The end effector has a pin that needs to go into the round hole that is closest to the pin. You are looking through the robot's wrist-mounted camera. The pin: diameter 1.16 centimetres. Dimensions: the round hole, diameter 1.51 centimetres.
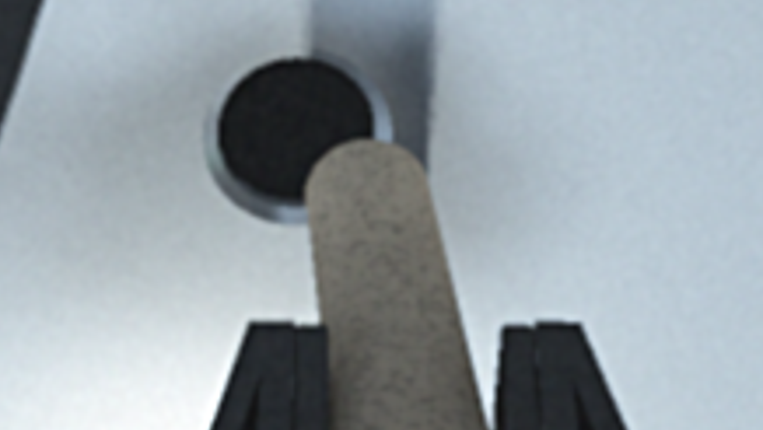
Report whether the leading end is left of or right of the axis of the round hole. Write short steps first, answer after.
Leading end at x=367, y=196, round hole at x=297, y=138
Gap along the axis ≈ 1.5 mm
Pushed straight in, it lands at x=366, y=190
Its miss has a component of 58.8 px right
Scale that way ≈ 10.65 px/mm
Offset = 58.8 / 10.65 = 5.5 mm
Final answer: right
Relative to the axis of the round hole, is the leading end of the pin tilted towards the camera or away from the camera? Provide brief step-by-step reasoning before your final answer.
If it were straight, the pin would be seen about 22° from end-on
It's seen about 26° from end-on
Its rear end leans 26 - 22 = 4° away from the camera, so its leading end points towards the camera
Final answer: towards
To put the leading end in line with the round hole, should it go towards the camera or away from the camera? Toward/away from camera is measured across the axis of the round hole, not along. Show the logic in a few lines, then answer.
Leading end at x=367, y=196, round hole at x=297, y=138
Gap along the axis ≈ 1.5 mm
Pushed straight in, it lands at x=366, y=190
Its miss has a component of 63.9 px away from the camera
Scale that way ≈ 9.93 px/mm
Offset = 63.9 / 9.93 = 6.4 mm
Final answer: towards
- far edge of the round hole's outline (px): x=311, y=211
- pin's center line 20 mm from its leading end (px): x=386, y=300
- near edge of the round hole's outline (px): x=282, y=62
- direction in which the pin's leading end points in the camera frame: [-0.02, -0.42, 0.91]
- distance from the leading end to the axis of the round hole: 8.5 mm
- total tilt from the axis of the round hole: 4 degrees
